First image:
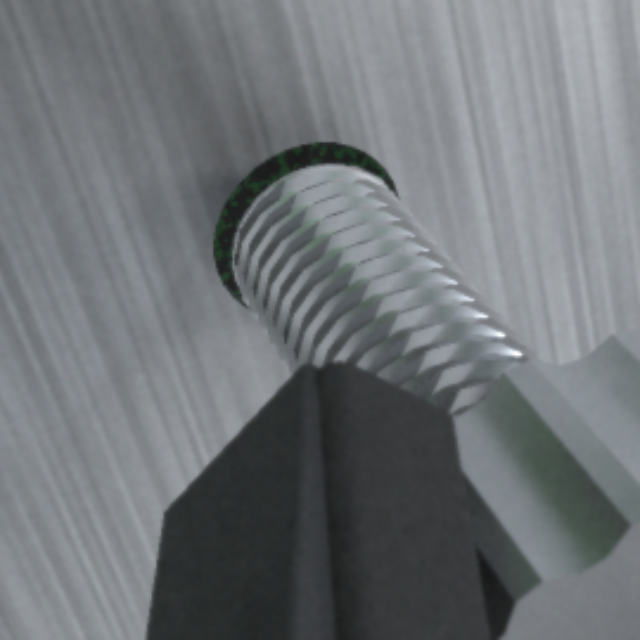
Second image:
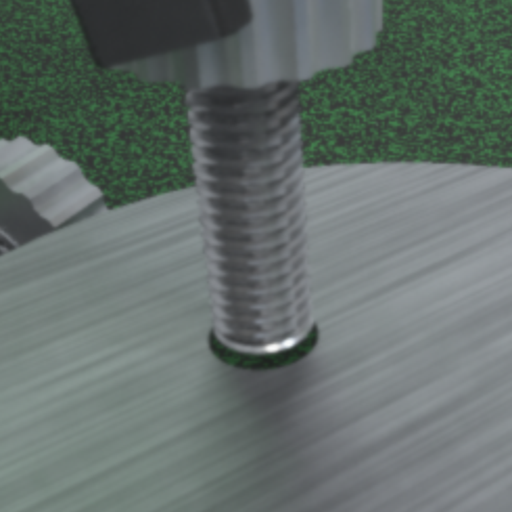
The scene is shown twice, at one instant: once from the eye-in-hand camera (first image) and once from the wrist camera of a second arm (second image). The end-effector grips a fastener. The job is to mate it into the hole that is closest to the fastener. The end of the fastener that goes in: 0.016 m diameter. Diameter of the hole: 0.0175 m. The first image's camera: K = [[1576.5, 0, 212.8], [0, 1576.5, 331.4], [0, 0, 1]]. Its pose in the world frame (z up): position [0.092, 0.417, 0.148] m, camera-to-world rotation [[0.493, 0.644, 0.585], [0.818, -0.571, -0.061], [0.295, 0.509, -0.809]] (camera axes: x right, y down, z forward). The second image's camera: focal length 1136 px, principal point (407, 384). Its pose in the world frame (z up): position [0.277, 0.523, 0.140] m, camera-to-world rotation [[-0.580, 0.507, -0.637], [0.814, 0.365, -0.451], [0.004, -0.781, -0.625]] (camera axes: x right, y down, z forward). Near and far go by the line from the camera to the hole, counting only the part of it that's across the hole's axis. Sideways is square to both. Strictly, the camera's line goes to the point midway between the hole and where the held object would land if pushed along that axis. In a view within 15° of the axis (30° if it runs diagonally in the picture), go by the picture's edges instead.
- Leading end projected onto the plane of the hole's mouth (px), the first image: (307, 232)
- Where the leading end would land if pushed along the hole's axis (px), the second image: (264, 335)
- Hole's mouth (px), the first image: (308, 233)
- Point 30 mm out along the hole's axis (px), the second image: (247, 164)
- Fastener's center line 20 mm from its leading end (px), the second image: (253, 214)
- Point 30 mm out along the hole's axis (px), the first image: (450, 422)
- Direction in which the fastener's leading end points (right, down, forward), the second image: [-0.01, 0.78, 0.62]
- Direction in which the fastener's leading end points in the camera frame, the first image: [-0.29, -0.51, 0.81]
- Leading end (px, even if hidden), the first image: (314, 242)
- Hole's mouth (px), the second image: (263, 336)
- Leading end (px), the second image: (263, 326)

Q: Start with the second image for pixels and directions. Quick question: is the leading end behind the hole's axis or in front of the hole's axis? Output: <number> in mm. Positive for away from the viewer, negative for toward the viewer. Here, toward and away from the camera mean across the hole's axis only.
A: 0
